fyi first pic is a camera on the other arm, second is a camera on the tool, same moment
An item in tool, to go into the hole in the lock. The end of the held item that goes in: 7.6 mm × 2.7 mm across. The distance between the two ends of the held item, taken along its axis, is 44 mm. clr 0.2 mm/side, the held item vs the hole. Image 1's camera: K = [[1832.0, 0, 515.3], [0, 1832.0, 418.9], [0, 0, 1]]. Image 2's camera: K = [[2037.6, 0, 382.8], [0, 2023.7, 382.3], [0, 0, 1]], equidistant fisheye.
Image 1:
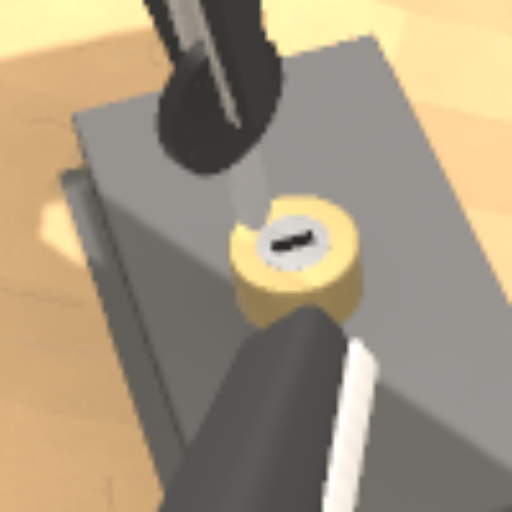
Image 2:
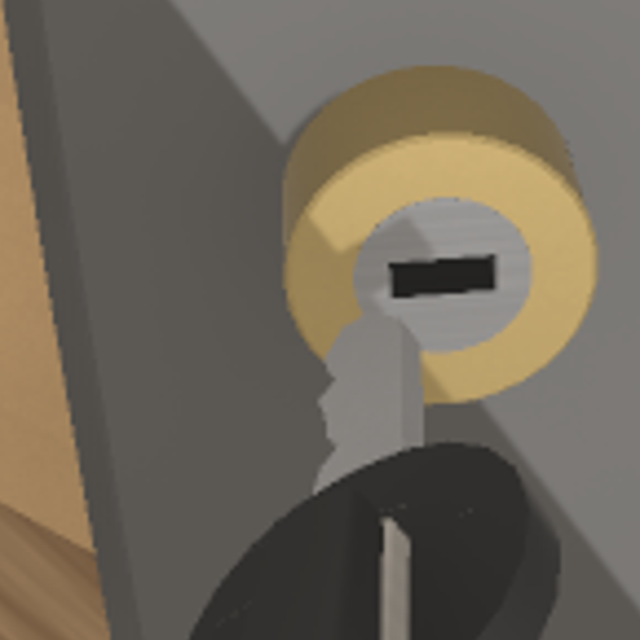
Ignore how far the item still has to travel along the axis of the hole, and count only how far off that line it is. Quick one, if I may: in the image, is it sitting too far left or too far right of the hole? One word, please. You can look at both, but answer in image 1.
left

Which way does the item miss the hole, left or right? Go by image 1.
left

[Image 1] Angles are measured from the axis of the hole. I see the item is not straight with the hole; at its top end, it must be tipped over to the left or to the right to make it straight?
It must be tipped to the right.

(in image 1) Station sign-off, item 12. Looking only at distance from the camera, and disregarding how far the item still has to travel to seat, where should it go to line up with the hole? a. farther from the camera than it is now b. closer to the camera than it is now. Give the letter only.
a

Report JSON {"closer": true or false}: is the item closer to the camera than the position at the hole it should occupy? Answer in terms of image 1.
{"closer": true}

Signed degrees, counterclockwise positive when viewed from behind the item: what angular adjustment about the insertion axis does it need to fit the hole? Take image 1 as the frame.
-30

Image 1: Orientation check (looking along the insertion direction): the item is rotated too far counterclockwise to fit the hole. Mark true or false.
True

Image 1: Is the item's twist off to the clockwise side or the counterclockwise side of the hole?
counterclockwise
